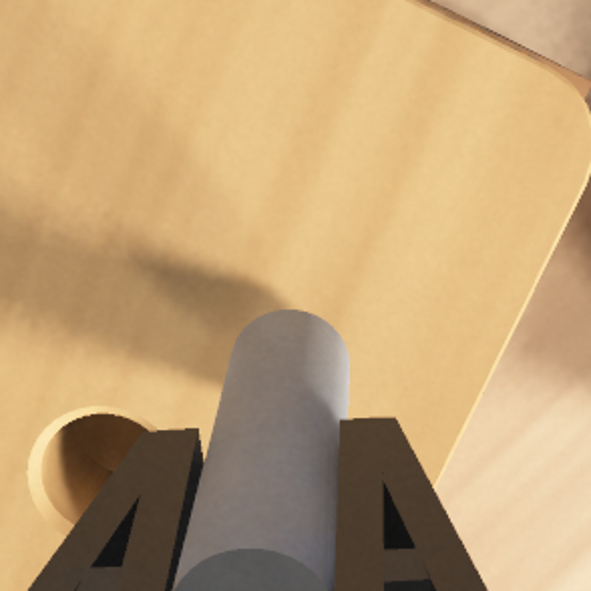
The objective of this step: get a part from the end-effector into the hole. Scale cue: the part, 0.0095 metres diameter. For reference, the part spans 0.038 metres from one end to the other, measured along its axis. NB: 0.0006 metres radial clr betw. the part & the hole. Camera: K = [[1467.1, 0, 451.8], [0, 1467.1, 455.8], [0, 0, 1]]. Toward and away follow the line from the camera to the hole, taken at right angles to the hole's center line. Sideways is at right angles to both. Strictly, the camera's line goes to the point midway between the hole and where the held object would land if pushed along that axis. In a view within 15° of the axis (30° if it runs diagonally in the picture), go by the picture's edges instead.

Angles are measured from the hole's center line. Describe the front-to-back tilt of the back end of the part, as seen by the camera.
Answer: Leaning away from the camera
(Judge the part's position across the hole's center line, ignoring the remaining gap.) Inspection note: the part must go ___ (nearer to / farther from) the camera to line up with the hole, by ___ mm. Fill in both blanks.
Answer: Farther from, 15.1 mm
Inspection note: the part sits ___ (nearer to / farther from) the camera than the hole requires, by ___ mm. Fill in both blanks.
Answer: Nearer to, 15.1 mm
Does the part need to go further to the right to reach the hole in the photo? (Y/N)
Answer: N
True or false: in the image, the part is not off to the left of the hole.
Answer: True
